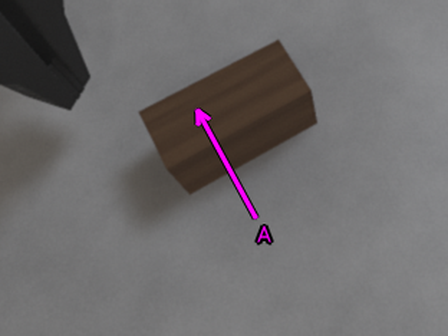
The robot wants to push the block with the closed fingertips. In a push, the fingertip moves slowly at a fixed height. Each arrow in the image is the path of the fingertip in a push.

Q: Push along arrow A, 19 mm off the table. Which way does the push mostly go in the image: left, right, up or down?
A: up

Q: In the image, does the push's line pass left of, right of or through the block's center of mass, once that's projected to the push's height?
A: Left of it

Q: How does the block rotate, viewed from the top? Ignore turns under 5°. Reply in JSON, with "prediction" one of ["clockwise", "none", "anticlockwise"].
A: {"prediction": "clockwise"}
